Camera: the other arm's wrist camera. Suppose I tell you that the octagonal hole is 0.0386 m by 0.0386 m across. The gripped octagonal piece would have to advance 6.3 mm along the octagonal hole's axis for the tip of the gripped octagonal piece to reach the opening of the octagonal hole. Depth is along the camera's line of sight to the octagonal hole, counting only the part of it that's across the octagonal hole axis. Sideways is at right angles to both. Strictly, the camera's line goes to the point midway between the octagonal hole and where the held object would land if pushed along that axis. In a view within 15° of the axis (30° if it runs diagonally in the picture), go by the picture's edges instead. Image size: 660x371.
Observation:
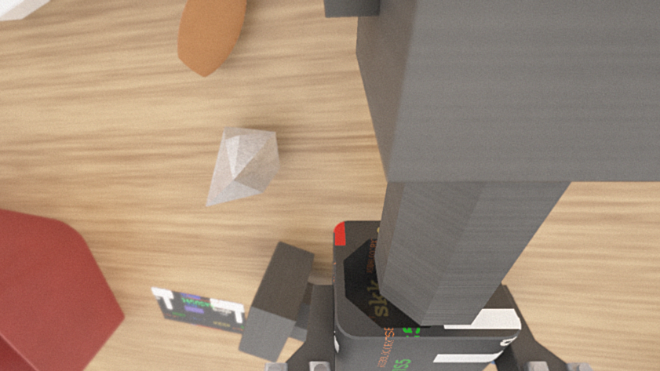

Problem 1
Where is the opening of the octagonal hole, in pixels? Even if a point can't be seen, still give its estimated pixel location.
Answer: (395, 277)

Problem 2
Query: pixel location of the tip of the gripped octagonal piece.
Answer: (429, 275)

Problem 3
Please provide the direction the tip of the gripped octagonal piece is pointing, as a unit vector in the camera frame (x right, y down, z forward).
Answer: [0.00, 0.73, 0.68]

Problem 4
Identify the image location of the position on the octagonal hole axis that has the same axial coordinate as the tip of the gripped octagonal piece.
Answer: (398, 267)

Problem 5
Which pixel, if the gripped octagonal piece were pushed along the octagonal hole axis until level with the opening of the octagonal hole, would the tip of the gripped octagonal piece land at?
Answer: (425, 285)

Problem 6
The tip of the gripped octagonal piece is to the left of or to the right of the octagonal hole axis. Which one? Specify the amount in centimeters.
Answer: right, 1.1 cm

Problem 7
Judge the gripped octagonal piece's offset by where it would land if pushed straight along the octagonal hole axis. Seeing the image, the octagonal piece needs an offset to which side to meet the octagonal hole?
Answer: The left

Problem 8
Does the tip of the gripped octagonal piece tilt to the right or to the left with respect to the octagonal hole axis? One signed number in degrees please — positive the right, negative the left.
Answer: 0
